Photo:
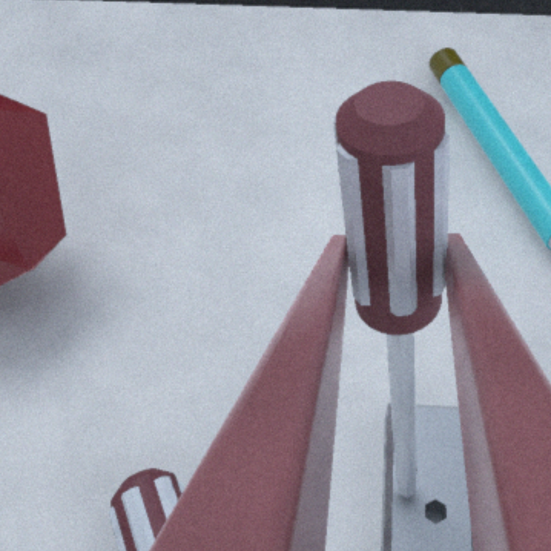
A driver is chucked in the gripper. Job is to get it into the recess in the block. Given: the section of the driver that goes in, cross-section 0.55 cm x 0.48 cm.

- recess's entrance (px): [435, 511]
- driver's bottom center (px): [407, 488]
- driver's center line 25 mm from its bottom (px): [404, 442]
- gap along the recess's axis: 2 mm
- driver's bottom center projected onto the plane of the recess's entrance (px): [406, 490]

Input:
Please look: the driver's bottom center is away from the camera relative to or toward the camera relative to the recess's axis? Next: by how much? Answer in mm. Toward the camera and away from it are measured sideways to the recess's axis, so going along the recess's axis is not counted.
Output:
3 mm away

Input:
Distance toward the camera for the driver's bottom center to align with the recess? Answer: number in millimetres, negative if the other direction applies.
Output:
3

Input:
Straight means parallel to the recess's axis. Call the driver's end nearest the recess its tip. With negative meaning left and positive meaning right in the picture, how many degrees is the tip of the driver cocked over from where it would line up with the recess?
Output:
7°

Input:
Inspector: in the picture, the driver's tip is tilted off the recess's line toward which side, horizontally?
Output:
Right
